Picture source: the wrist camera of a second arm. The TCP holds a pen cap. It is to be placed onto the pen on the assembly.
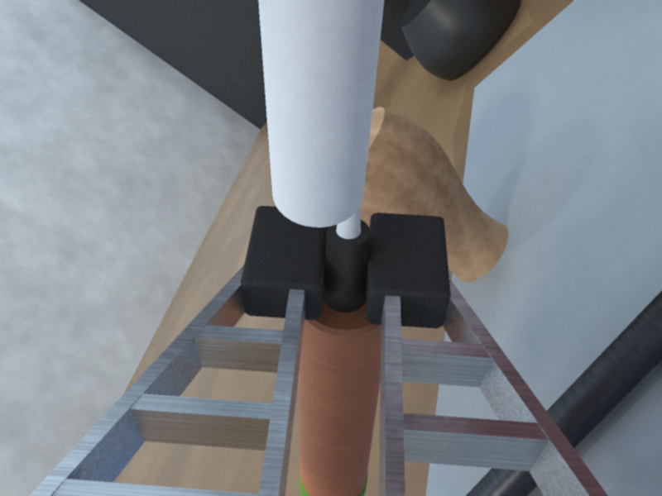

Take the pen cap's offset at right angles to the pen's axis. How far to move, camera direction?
4 mm away from the camera.
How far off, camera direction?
4 mm too close to the camera.
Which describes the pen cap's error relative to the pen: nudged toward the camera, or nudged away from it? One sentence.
It's nudged toward the camera.
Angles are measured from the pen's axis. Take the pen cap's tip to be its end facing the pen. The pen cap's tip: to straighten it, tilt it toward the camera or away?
Toward, by 10°.
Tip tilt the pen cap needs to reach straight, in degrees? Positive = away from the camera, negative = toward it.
-10°
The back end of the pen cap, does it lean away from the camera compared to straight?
No
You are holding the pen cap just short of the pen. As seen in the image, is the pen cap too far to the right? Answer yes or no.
No
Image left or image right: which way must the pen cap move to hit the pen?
Image right
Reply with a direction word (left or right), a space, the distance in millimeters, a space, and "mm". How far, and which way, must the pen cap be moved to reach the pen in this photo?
right 4 mm
